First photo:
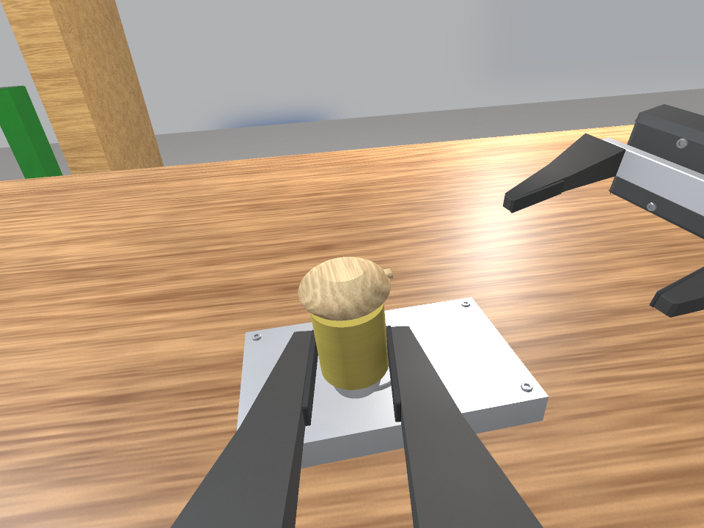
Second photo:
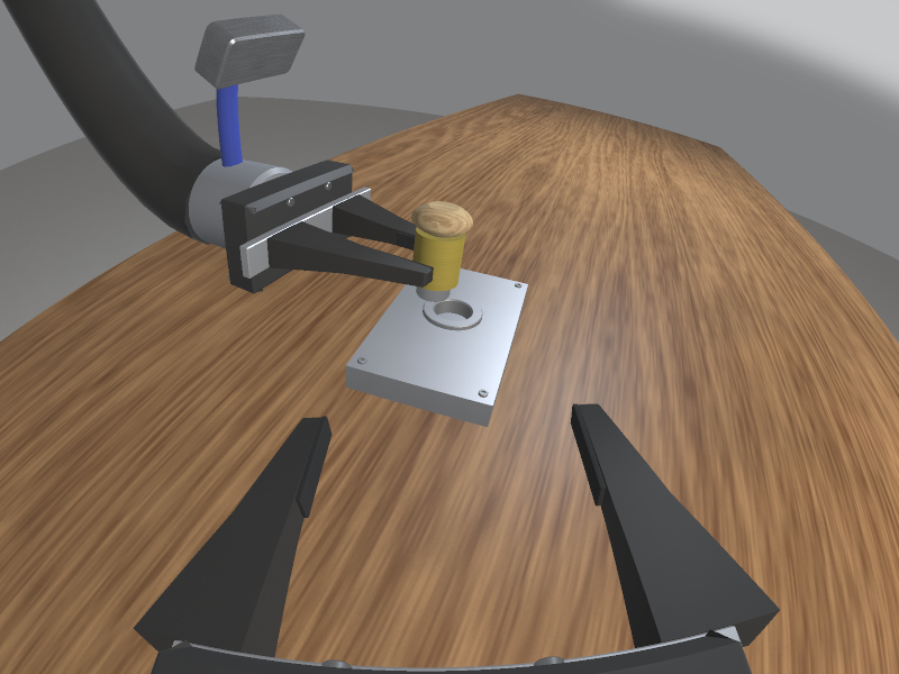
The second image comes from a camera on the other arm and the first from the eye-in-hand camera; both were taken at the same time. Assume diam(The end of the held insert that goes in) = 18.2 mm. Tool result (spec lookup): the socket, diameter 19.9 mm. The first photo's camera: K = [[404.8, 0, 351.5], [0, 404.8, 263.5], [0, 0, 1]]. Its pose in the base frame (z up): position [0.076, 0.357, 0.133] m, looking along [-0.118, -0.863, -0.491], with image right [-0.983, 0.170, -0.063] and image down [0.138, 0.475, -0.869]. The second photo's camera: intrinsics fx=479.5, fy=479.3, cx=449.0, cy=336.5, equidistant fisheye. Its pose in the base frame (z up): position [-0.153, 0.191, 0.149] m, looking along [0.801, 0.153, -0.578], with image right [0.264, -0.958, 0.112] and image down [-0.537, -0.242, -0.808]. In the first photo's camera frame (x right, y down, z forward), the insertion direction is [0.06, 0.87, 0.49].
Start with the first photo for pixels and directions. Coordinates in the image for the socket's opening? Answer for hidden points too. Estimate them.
[366, 359]
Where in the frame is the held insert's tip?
[357, 380]
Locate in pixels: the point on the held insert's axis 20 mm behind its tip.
[351, 340]
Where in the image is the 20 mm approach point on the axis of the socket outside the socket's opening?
[364, 320]
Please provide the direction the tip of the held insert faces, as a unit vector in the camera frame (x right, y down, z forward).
[0.10, 0.87, 0.49]
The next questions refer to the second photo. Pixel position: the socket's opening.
[453, 309]
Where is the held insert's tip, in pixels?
[432, 293]
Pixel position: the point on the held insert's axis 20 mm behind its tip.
[437, 260]
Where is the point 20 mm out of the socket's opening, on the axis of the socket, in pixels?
[457, 276]
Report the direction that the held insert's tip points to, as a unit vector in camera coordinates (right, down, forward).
[-0.13, 0.83, 0.55]
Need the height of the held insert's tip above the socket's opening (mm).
3
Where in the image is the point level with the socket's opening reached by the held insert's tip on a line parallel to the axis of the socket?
[432, 297]
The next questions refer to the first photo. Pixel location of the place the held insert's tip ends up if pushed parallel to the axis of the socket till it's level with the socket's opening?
[357, 385]
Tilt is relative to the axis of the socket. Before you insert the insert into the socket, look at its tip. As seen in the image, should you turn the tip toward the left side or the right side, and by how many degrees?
The left side, 2 degrees
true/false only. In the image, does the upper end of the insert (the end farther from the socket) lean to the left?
true
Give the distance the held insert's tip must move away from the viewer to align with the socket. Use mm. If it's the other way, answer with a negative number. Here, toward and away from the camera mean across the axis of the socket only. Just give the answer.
+14
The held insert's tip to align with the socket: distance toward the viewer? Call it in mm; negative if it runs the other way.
-14
